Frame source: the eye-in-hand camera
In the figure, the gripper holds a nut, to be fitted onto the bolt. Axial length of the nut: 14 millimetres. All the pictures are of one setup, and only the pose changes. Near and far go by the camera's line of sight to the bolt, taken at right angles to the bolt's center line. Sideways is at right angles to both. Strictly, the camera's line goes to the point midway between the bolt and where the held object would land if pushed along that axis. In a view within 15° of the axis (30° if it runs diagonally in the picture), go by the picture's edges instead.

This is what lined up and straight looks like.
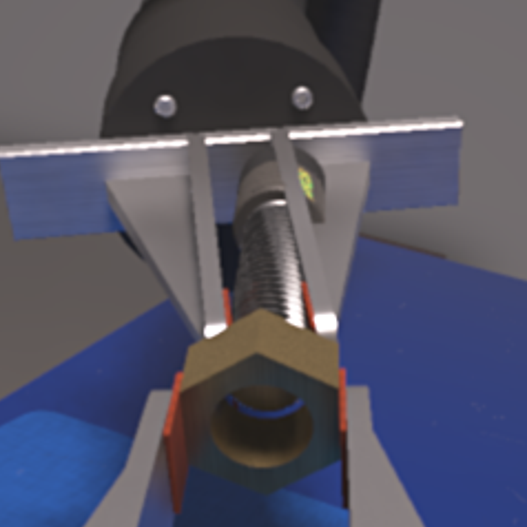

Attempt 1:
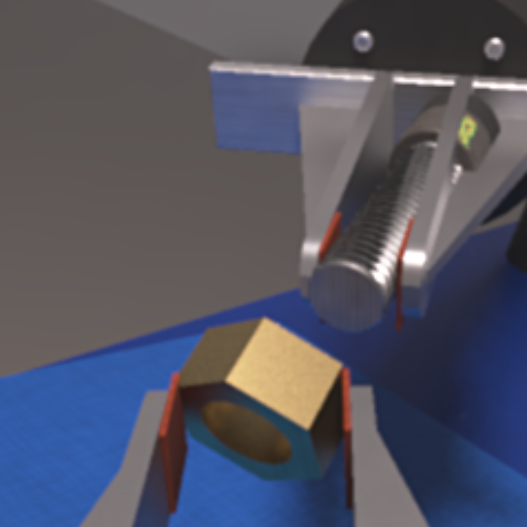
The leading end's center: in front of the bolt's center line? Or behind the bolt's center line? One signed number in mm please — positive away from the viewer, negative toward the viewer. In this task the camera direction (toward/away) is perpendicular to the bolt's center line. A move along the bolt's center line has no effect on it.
6.3
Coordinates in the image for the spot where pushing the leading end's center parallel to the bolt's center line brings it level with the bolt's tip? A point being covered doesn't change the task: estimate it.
(321, 314)
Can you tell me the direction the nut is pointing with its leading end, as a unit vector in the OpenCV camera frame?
[0.39, -0.71, 0.58]
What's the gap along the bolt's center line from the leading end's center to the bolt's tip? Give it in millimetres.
19.0 mm

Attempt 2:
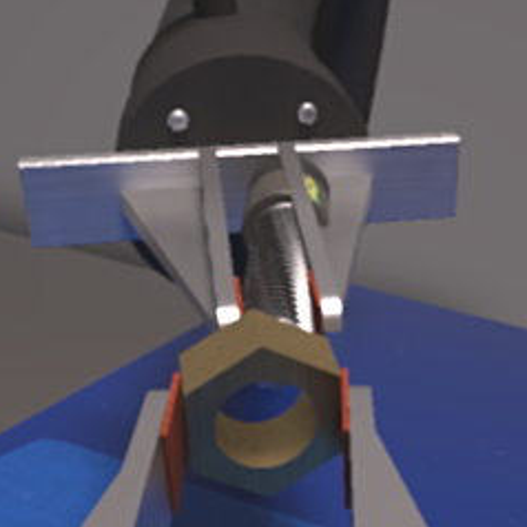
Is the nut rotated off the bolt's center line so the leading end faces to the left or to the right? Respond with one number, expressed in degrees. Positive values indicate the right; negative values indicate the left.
-10
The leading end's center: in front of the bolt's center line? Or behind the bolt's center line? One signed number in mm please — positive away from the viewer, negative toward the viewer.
-0.5
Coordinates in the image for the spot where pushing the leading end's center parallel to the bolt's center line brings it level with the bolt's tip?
(260, 351)
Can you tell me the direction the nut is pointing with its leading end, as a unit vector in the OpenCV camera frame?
[-0.22, -0.43, 0.87]
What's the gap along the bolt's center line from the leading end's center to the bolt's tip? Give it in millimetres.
10.8 mm

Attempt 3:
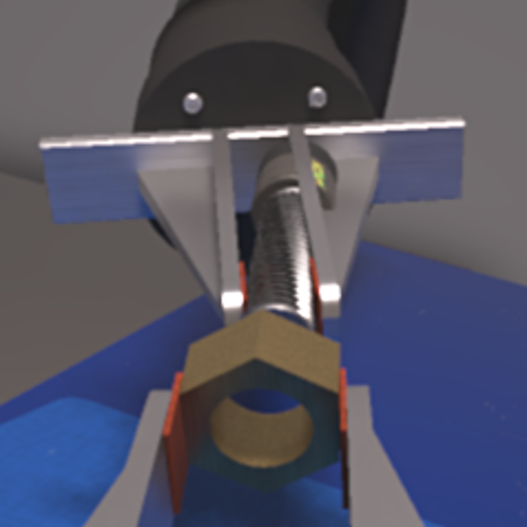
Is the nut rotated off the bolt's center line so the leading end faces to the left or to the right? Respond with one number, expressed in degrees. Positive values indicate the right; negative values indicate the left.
-1
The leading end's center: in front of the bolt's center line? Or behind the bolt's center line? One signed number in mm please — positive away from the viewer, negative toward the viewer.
-5.9
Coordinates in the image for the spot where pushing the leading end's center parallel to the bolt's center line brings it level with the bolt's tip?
(276, 314)
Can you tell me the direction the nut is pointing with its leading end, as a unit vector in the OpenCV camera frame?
[-0.01, -0.55, 0.83]
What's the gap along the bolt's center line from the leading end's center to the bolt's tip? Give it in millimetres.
21.9 mm

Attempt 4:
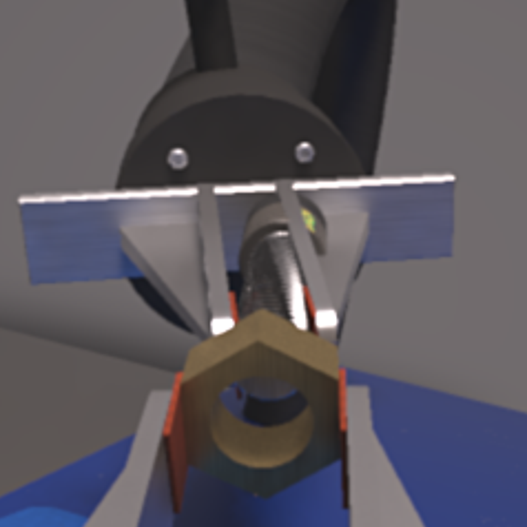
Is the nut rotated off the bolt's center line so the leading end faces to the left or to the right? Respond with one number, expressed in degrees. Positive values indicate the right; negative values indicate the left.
-1
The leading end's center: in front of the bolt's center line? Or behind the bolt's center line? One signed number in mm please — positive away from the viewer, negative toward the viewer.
-0.1
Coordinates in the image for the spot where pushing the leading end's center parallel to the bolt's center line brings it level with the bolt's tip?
(268, 363)
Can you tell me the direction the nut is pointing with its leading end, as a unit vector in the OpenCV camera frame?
[-0.05, -0.36, 0.93]
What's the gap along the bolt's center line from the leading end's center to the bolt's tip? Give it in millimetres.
9.1 mm

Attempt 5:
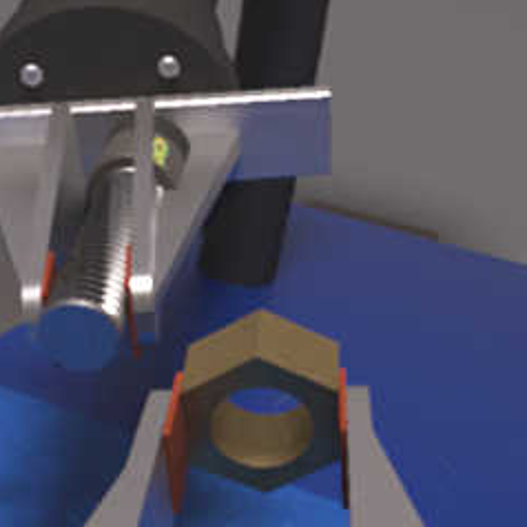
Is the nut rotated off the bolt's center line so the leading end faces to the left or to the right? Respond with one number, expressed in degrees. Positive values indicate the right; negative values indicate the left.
0
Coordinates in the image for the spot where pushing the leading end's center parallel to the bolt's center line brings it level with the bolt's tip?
(269, 346)
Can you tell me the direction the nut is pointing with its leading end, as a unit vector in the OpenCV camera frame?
[-0.03, -0.54, 0.84]
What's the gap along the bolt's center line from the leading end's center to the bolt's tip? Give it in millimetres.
9.8 mm

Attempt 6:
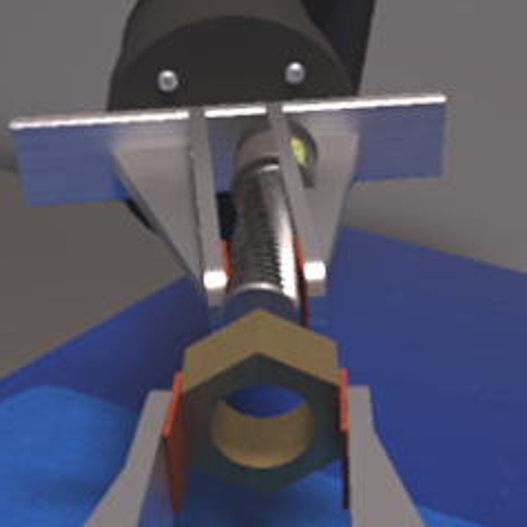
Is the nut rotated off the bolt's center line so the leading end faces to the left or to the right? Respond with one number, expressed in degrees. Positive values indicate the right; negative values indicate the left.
-2
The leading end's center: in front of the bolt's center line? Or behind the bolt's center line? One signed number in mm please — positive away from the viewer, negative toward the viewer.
-0.2
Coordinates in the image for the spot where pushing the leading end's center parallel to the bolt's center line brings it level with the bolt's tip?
(269, 319)
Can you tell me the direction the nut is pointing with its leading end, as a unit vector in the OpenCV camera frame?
[-0.08, -0.49, 0.87]
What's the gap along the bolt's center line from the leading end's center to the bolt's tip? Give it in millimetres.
20.3 mm

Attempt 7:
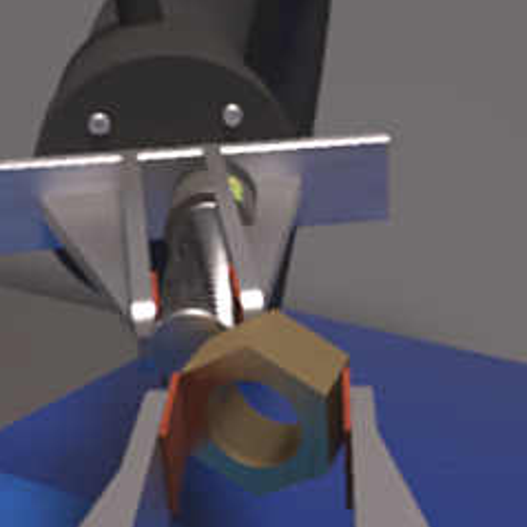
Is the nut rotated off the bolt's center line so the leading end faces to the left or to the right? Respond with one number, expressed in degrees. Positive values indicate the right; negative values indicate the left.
20
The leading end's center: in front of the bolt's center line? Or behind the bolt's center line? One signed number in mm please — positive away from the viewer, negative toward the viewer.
2.2
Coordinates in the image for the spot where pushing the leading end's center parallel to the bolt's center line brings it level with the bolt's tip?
(280, 365)
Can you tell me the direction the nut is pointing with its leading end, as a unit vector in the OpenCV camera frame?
[0.26, -0.42, 0.87]
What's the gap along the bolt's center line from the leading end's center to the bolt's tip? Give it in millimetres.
6.4 mm
